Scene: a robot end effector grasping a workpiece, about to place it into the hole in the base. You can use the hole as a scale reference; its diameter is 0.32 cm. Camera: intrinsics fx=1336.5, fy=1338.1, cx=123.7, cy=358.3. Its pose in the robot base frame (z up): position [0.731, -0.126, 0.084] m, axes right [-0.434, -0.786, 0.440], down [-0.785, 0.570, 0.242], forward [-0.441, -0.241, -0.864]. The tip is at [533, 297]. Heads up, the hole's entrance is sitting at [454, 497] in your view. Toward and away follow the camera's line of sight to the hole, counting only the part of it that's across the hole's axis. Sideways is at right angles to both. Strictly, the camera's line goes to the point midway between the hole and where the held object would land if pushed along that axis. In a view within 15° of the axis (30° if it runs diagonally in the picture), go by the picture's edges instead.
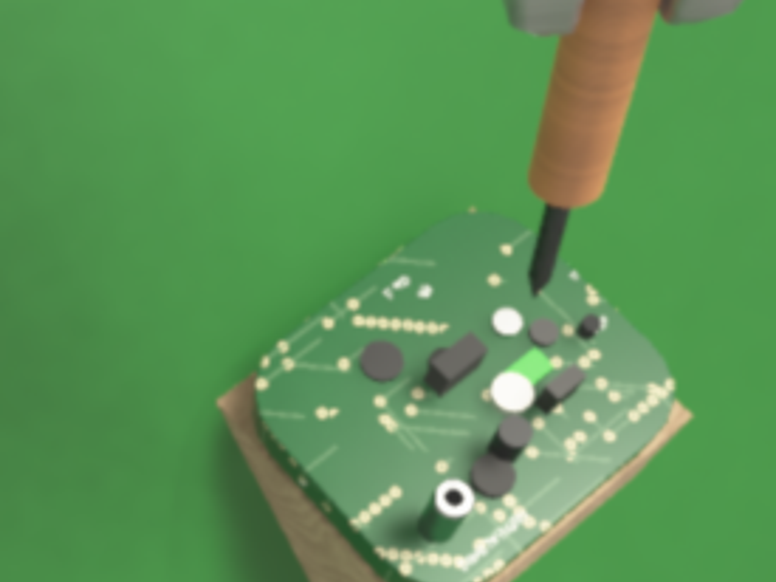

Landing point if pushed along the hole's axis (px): [457, 433]
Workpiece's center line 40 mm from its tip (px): [603, 37]
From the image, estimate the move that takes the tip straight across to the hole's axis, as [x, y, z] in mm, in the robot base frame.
[-4.7, 7.4, 5.2]
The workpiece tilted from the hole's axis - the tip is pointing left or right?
Right
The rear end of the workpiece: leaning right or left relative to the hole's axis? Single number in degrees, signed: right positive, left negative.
-9
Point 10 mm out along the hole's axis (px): [468, 474]
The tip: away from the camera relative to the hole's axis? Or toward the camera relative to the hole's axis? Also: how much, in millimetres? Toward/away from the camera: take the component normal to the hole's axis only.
Away, 9.2 mm
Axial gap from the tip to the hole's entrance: 44.7 mm
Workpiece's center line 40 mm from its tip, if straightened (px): [645, 99]
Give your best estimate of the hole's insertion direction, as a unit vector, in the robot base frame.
[-0.74, 0.00, -0.68]
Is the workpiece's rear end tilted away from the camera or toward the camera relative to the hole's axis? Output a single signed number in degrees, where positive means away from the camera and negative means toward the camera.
7
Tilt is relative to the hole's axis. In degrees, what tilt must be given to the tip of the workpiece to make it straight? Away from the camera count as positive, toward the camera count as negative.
+7°
